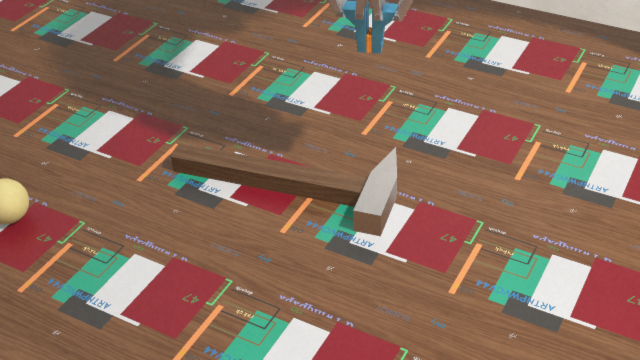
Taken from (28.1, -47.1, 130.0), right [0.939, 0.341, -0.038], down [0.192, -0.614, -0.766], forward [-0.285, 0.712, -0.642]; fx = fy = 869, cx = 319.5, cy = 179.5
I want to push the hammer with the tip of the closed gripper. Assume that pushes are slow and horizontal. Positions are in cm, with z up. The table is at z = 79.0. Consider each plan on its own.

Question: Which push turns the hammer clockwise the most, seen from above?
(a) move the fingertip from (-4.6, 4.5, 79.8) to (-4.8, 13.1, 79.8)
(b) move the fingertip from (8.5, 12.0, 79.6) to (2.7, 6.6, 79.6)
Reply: (a)

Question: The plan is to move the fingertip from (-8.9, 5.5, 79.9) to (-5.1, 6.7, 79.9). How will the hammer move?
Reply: It slides along with almost no turn.

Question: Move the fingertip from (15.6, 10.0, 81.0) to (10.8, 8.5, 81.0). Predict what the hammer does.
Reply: It slides, and turns counterclockwise by about 10° (seen from above).

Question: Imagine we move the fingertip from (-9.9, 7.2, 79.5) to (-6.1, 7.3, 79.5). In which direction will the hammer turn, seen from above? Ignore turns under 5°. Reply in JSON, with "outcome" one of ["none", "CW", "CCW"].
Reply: {"outcome": "none"}

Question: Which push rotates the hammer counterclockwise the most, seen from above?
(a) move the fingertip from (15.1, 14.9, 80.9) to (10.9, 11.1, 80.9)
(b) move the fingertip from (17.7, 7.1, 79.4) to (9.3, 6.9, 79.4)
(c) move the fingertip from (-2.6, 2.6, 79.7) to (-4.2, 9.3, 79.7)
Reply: (a)
